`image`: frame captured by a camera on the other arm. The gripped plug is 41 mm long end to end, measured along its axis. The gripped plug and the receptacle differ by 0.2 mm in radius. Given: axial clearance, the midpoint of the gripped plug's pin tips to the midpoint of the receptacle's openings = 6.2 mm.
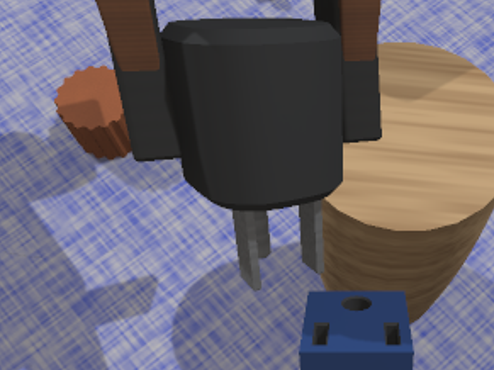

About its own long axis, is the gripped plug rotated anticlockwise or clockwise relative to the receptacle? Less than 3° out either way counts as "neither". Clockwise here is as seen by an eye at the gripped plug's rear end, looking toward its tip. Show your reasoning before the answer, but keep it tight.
Across its tip, its midline runs from [236, 274] to [304, 257]
Matched to the receptacle, that would run from [235, 265] to [308, 265]
So it's rolled about 32° anticlockwise
Final answer: anticlockwise
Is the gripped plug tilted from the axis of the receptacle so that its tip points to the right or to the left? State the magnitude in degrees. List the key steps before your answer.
Tip at [271, 265]
30 mm back along its center line: [255, 98]
If it were straight, that would be at [255, 98]
The difference has a component of 0.0 px to the right
At about 6.18 px/mm, that's 0.0 / 6.18 = 0.0 mm
Its rear end leans asin(0.0 / 30) = 0° that way
Final answer: 0°
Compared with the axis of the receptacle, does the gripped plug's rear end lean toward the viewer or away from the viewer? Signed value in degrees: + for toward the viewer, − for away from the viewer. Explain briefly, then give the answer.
Tip at [271, 265]
30 mm back along its center line: [255, 98]
If it were straight, that would be at [255, 98]
The difference has a component of 0.0 px toward the viewer
At about 1.19 px/mm, that's 0.0 / 1.19 = 0.0 mm
Its rear end leans asin(0.0 / 30) = 0° that way
Final answer: 0
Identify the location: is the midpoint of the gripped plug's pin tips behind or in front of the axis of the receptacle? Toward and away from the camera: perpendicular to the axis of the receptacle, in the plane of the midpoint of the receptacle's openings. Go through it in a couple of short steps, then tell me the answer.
Tip at [271, 265], receptacle at [356, 318]
Gap along the axis ≈ 6.2 mm
Pushed straight in, it lands at [274, 293]
Its miss has a component of 28.5 px away from the viewer
Scale that way ≈ 2.57 px/mm
Offset = 28.5 / 2.57 = 11.1 mm
Final answer: behind
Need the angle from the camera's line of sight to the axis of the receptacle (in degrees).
59°
